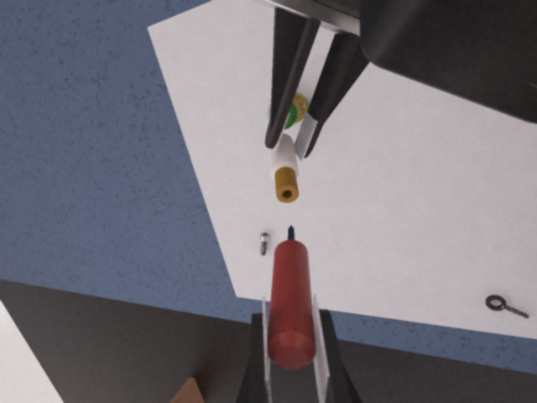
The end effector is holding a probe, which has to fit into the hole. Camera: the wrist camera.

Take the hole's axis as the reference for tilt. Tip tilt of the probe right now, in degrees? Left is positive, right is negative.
-3°
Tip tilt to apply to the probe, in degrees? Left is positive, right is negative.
+3°
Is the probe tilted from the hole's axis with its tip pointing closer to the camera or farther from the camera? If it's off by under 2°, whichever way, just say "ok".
Farther
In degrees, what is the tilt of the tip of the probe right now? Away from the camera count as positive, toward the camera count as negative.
+16°
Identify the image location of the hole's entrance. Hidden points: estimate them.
(287, 195)
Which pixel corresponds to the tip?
(291, 225)
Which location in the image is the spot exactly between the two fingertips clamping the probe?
(289, 319)
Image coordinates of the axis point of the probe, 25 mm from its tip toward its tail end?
(291, 263)
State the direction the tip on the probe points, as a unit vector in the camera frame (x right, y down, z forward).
[0.07, -0.40, 0.91]
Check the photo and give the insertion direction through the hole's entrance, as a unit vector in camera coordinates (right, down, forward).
[-0.03, -0.63, 0.78]
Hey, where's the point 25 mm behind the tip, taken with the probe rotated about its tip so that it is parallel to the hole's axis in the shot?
(298, 280)
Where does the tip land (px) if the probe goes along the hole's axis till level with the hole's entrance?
(287, 197)
